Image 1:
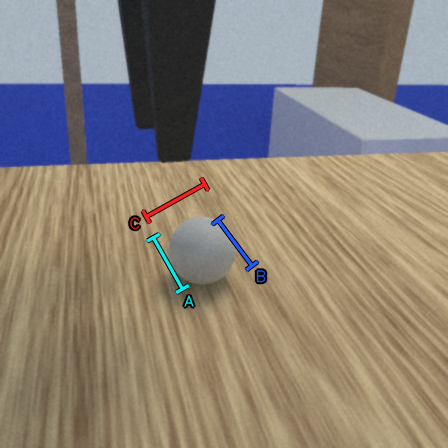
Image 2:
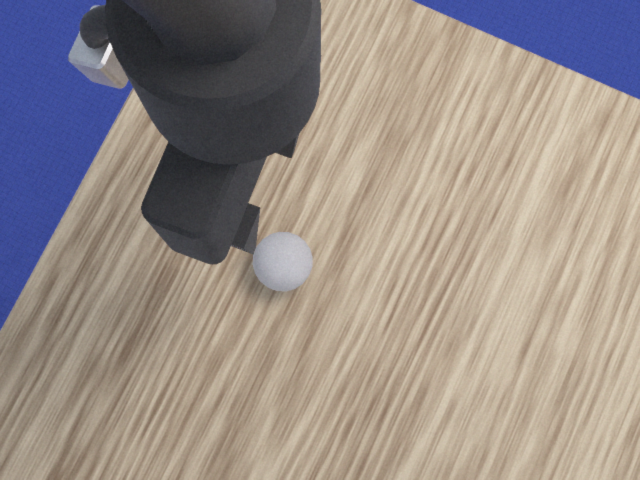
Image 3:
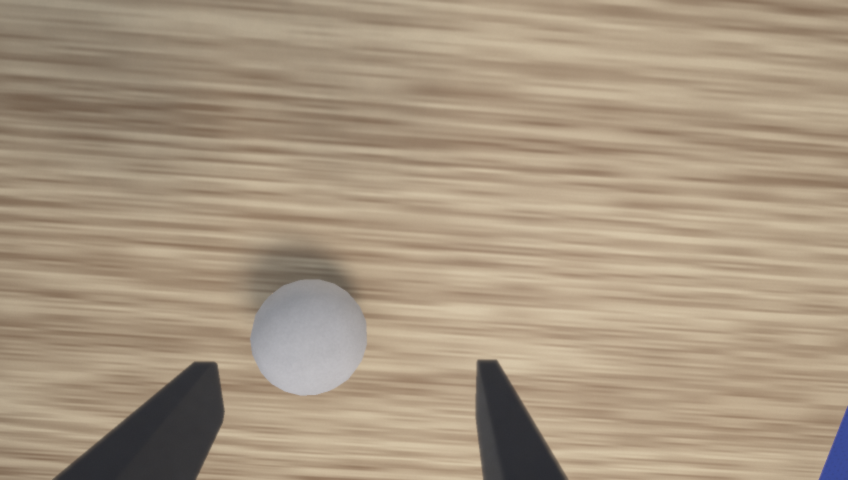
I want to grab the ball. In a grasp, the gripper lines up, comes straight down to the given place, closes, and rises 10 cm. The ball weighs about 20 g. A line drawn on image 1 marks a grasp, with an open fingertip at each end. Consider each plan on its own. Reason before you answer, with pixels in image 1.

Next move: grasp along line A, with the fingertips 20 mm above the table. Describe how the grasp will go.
Open fingertips: (153, 237) and (182, 289)
Way in: clear.
The fingers overlap it by 13 mm from their tips.
They only catch its edge, so the first finger pushes it aside.
Answer: A finger catches its edge, and pushes it aside.

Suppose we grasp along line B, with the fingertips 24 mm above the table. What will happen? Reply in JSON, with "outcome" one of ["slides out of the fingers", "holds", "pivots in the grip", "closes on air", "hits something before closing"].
Open fingertips: (217, 220) and (252, 265)
Way in: clear.
The fingers overlap it by 13 mm from their tips.
They meet a corner or a slope.
That's too steep for friction to hold.
Answer: {"outcome": "slides out of the fingers"}
